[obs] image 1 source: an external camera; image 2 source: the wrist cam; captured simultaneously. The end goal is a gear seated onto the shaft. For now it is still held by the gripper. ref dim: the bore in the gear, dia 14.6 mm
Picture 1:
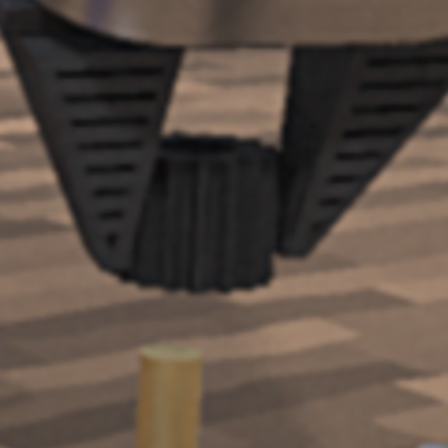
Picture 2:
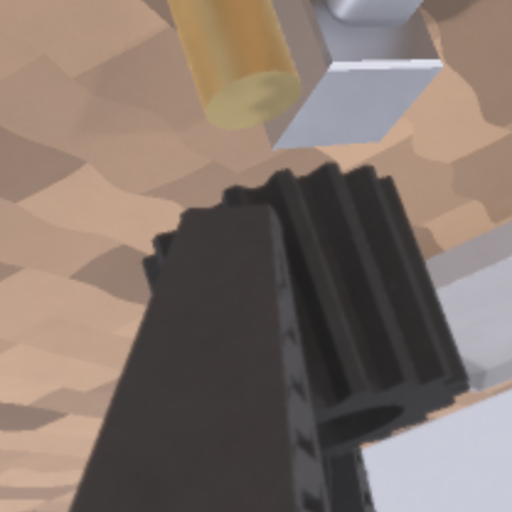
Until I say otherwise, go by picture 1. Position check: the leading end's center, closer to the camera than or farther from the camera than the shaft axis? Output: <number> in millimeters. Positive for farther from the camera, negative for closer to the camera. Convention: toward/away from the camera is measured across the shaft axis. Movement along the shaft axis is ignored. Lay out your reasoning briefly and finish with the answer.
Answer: Picture 1: leading end at (190, 275), shaft at (171, 352)
Picture 2: leading end at (270, 232), shaft at (253, 101)
Let g be the gap along the axis, d the offset away from picture 1's camera, and s the offset to the right in picture 1
s ≈ 2.7 mm
In picture 1 it looks 13.8 mm out along the axis: 0.97 g + 0.26 d = 13.8
In picture 2 it looks -3.0 mm across the axis (right is positive): 0.92 d - 0.4 s = -3.0
Solving: g = 14.8 mm, d = -2.1 mm
=> -2.1

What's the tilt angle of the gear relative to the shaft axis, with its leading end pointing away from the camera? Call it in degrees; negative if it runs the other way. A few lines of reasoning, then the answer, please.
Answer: If it were straight, the gear would be seen about 77° from end-on
It's seen about 76° from end-on
Its rear end leans 77 - 76 = 1° closer to the camera, so its leading end points farther from the camera
=> 1

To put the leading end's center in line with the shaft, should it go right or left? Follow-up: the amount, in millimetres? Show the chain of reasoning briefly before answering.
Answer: Leading end at (190, 275), shaft at (171, 352)
Gap along the axis ≈ 14.8 mm
Pushed straight on, it lands at (186, 355)
Its miss has a component of 15.4 px right
Scale that way ≈ 5.61 px/mm
Offset = 15.4 / 5.61 = 2.7 mm
=> left, 2.7 mm

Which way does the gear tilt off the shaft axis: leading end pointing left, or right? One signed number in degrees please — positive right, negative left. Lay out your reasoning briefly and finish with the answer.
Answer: Leading end at (190, 275)
20 mm back along its center line: (196, 165)
If it were straight, that would be at (196, 165)
The difference has a component of 0.6 px left
At about 5.72 px/mm, that's 0.6 / 5.72 = 0.1 mm
Its rear end leans asin(0.1 / 20) = 0° that way
=> 0
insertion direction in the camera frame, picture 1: [-0.02, 0.97, 0.23]
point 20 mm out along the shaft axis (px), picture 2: (309, 261)
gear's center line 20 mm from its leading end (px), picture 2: (328, 401)
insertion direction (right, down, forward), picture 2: [-0.31, -0.91, 0.26]
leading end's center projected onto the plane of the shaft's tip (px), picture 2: (231, 117)

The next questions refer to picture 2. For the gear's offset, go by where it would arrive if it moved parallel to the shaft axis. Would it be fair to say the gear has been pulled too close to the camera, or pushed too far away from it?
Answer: pushed

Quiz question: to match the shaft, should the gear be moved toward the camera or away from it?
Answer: Toward it
